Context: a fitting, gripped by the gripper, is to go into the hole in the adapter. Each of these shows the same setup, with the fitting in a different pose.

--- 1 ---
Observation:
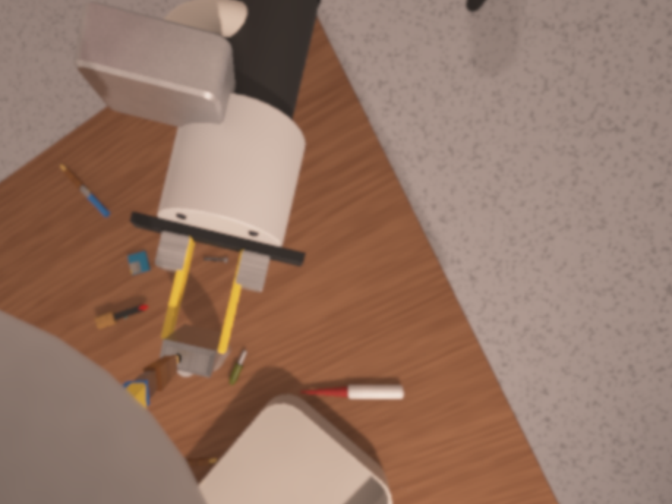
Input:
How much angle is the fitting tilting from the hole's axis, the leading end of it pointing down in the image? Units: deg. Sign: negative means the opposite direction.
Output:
+3
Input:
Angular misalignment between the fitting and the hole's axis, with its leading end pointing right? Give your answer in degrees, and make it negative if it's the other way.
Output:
-1
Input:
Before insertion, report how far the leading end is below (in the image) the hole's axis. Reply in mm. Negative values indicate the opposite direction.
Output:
-1.2
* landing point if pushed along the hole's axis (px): x=178, y=356

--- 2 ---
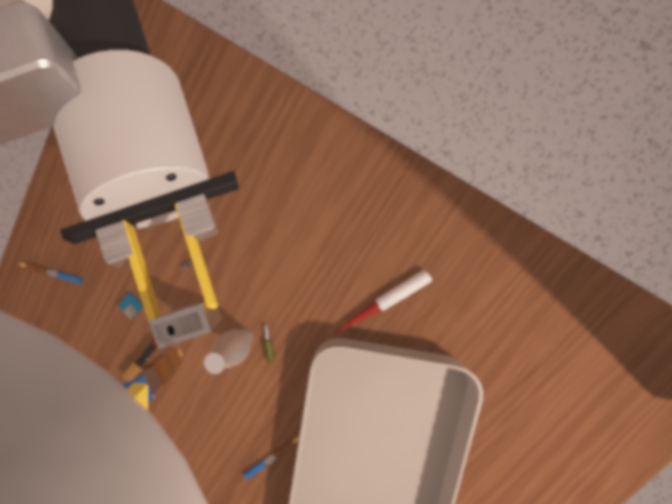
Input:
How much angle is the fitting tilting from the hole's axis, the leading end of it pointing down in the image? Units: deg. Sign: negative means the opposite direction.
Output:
0
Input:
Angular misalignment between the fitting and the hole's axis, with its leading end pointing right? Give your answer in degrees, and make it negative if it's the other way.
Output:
0
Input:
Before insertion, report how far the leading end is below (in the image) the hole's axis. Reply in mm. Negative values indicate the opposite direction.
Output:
+9.6
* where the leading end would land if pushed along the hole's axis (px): x=178, y=352
